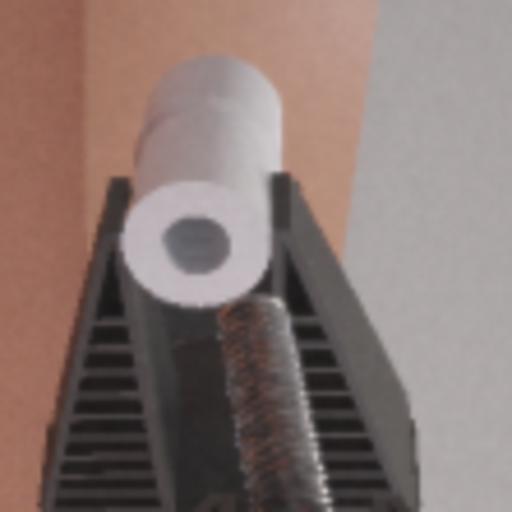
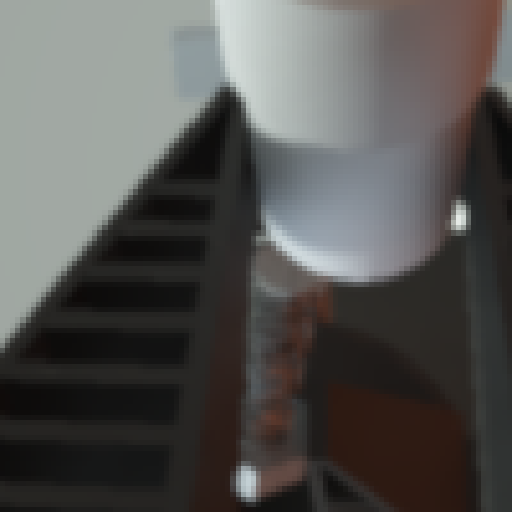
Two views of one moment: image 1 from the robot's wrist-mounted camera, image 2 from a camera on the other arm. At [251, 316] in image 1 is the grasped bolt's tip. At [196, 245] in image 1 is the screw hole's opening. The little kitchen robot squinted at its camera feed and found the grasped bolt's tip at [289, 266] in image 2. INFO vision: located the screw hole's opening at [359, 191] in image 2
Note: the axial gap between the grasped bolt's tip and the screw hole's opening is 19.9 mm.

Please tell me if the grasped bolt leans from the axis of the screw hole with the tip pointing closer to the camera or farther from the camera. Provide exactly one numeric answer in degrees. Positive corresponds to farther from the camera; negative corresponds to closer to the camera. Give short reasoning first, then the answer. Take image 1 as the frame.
Tip at [251, 316]
20 mm back along its center line: [276, 438]
If it were straight, that would be at [247, 412]
The difference has a component of 29.0 px farther from the camera
At about 5.96 px/mm, that's 29.0 / 5.96 = 4.9 mm
Its tail end leans asin(4.9 / 20) = 14° that way, so its tip points closer to the camera
=> -14

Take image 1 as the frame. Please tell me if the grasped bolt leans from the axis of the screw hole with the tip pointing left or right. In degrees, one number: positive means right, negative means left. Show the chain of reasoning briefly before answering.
Tip at [251, 316]
20 mm back along its center line: [276, 438]
If it were straight, that would be at [247, 412]
The difference has a component of 32.8 px right
At about 7.95 px/mm, that's 32.8 / 7.95 = 4.1 mm
Its tail end leans asin(4.1 / 20) = 12° that way, so its tip points left
=> -12

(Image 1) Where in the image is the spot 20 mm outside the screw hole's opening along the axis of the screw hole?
[186, 322]

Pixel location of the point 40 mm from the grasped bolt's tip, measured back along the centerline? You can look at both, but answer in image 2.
[255, 439]

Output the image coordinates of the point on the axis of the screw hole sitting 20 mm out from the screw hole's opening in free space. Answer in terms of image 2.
[359, 272]

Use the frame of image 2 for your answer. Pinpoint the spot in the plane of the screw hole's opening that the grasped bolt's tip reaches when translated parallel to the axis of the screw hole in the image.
[280, 185]

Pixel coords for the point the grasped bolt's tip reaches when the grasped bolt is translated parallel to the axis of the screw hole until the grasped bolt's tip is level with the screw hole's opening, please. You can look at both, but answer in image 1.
[255, 240]

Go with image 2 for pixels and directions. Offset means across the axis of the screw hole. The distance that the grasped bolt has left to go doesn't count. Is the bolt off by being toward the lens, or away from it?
Away from the lens, 1.4 mm.

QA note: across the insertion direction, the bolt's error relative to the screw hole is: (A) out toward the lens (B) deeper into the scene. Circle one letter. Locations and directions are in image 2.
B
